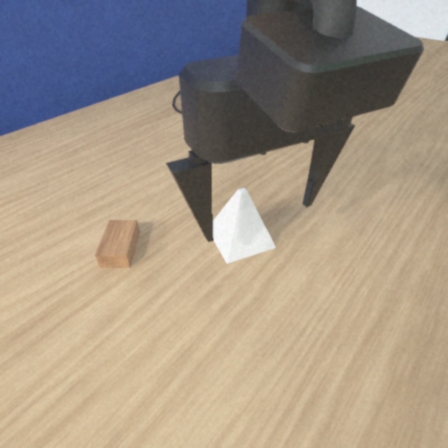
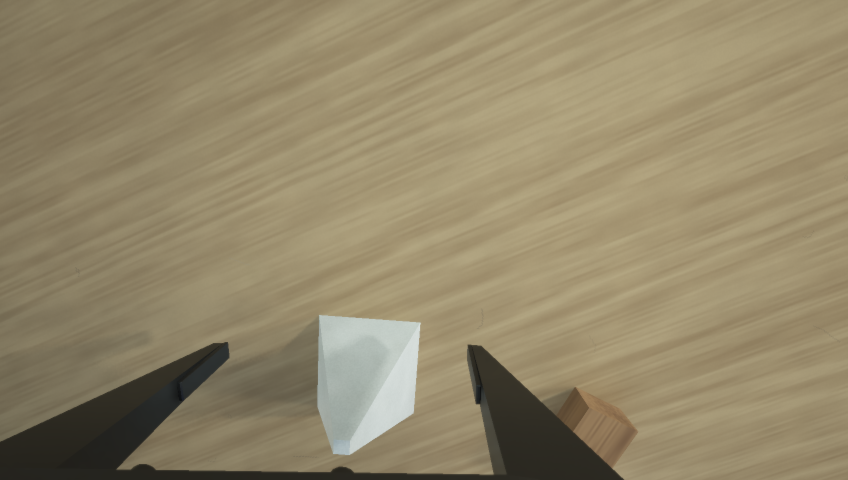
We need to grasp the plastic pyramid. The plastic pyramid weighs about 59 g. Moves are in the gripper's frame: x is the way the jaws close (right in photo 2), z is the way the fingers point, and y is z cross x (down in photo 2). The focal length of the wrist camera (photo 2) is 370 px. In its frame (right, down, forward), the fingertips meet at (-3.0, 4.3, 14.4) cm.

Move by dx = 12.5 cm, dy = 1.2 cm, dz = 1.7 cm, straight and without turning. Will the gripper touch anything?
No.
